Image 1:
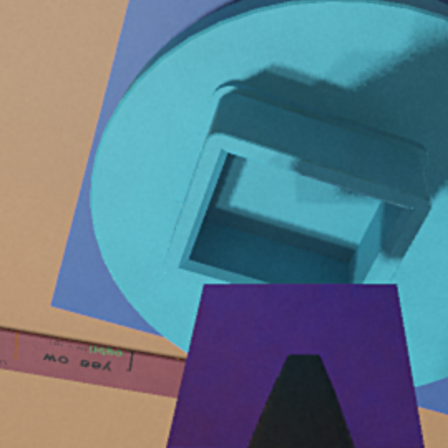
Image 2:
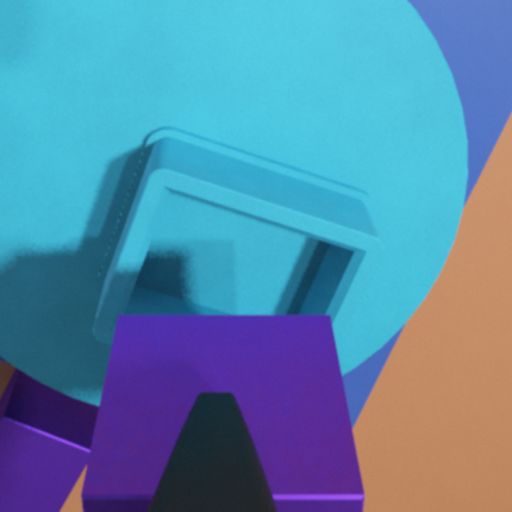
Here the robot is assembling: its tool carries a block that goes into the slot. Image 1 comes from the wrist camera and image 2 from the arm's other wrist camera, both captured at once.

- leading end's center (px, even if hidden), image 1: (300, 339)
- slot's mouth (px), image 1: (292, 239)
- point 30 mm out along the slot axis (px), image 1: (285, 329)
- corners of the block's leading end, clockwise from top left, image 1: (205, 283), (394, 283), (389, 390), (213, 390)
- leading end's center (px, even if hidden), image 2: (224, 376)
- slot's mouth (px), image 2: (236, 291)
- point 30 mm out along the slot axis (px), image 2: (241, 374)
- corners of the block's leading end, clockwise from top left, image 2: (120, 315), (327, 315), (320, 432), (128, 432)
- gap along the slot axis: 31.6 mm
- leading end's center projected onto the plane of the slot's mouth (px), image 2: (221, 288)
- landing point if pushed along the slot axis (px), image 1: (306, 242)
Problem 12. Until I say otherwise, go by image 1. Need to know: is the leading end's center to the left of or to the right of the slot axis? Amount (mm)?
right, 3.7 mm
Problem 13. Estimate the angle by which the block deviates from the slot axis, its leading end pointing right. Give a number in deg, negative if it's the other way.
-1
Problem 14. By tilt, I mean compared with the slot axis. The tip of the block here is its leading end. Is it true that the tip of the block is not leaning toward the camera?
Yes
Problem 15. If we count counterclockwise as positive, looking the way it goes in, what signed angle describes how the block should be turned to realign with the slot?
-20°
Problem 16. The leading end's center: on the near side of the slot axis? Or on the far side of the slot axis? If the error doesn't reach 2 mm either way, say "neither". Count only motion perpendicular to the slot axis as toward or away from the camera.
neither
